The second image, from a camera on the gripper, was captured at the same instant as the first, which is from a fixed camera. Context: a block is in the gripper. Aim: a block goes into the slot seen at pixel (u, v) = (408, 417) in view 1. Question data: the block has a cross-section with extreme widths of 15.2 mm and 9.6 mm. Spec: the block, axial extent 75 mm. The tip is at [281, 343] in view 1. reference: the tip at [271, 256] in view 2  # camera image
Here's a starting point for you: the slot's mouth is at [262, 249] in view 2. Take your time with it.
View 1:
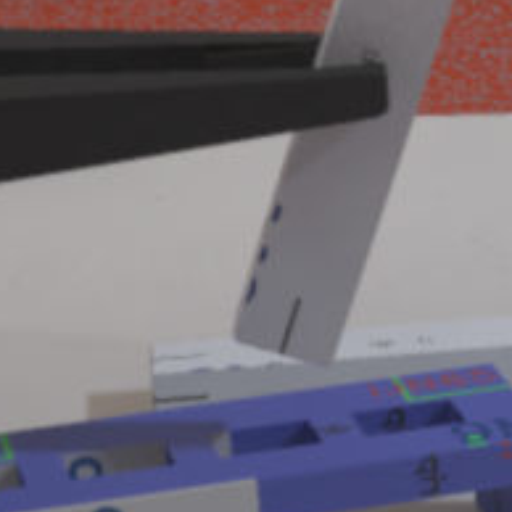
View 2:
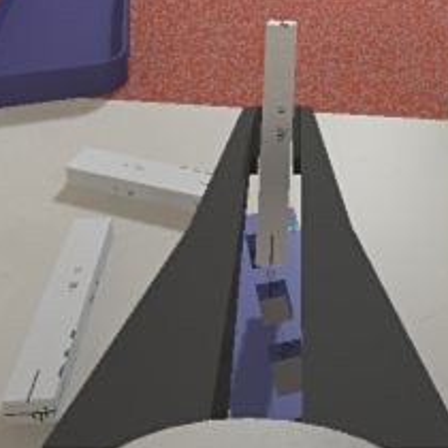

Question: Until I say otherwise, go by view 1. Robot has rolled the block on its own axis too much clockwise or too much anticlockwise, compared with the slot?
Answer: clockwise
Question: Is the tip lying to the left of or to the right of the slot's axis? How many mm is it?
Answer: Left, 18 mm
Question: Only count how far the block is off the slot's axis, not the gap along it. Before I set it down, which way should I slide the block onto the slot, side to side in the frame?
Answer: Right
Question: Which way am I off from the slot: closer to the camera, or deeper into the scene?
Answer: Closer to the camera.
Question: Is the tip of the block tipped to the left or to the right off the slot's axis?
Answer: Left
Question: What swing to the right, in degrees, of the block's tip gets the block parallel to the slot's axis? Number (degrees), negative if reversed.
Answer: 21
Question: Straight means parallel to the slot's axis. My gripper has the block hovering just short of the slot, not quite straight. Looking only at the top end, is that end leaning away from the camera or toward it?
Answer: Toward the camera.
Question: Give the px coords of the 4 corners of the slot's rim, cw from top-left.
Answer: [350, 413], [449, 399], [467, 421], [366, 436]
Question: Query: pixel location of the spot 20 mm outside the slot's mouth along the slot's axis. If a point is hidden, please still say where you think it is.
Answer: [401, 294]
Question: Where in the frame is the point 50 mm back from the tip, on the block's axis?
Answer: [381, 37]
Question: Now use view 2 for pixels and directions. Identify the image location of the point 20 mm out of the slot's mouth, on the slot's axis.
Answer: [261, 202]
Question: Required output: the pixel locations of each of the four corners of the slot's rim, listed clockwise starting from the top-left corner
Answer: [245, 235], [272, 230], [281, 263], [251, 269]
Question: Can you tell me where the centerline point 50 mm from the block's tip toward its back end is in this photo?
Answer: [278, 99]
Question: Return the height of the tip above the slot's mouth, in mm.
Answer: 15 mm
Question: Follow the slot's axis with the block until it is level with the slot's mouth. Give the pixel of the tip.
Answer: [272, 292]
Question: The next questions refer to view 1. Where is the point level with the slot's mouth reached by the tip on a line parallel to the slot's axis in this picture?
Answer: [288, 434]
